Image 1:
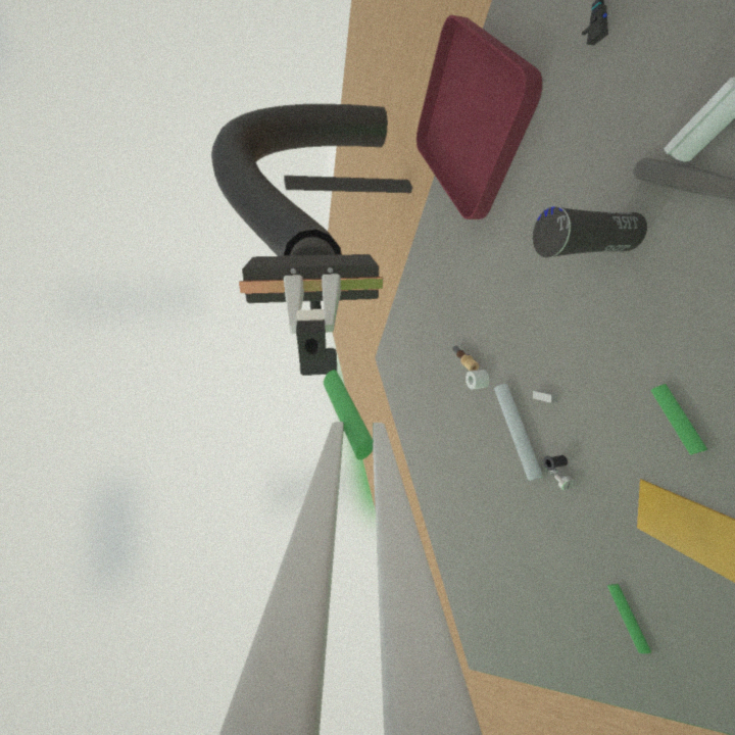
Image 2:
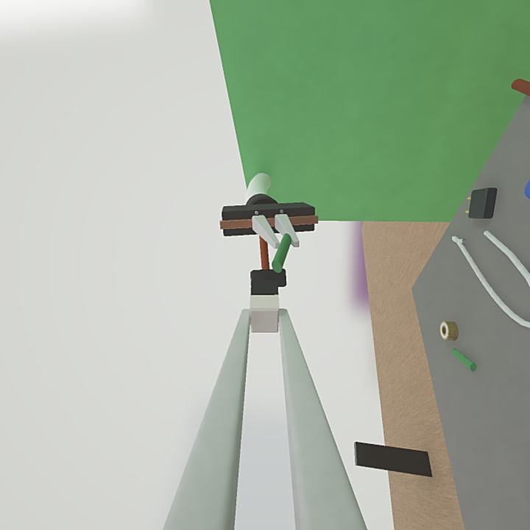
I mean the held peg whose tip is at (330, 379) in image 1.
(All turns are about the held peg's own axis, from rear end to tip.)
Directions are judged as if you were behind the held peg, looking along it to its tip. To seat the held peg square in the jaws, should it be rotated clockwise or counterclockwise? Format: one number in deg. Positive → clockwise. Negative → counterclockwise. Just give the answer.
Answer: -21.0
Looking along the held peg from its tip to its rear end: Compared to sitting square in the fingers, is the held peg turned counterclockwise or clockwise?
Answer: Counterclockwise
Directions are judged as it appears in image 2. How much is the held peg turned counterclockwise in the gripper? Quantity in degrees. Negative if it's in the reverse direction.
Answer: 21.0
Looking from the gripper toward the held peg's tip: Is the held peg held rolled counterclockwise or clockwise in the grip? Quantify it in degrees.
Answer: Clockwise, 21.0°
